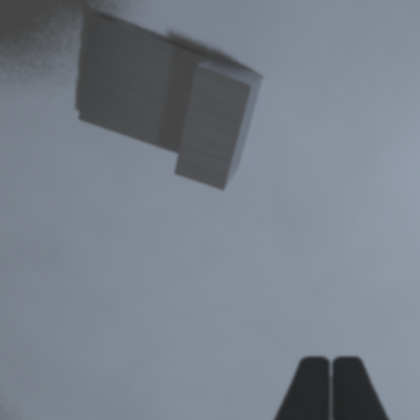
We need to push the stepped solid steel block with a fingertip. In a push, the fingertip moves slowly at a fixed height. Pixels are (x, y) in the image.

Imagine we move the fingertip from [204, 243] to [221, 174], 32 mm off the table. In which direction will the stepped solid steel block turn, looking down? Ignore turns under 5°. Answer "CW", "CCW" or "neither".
CCW
